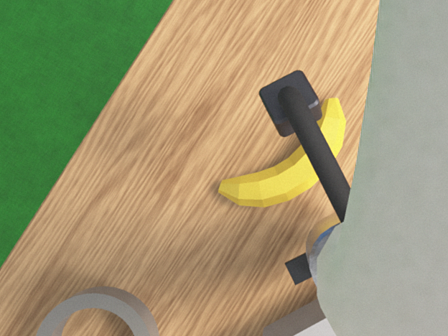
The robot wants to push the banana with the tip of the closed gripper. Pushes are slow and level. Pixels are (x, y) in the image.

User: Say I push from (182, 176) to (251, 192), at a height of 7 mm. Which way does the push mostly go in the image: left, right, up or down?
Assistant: right

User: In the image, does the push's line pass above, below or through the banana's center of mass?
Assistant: Below it

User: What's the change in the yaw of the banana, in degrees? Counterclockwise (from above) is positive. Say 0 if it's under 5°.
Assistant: 13
